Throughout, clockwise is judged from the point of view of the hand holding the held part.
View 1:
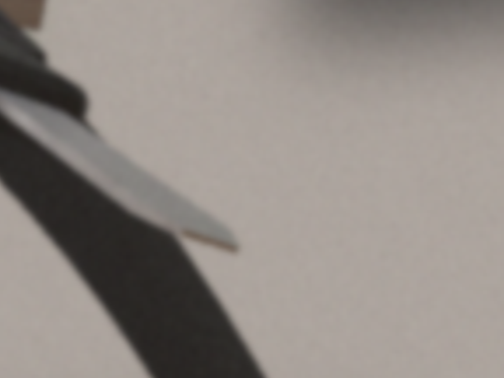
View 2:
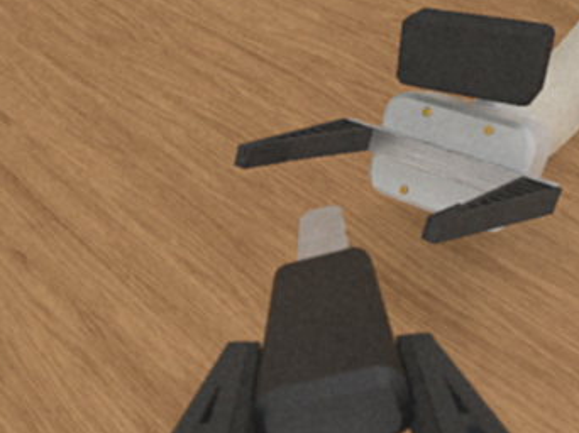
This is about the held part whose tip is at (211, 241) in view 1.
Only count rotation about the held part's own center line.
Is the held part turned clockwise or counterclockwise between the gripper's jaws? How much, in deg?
12° counterclockwise
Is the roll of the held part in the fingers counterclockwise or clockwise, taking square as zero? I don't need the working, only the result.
Counterclockwise
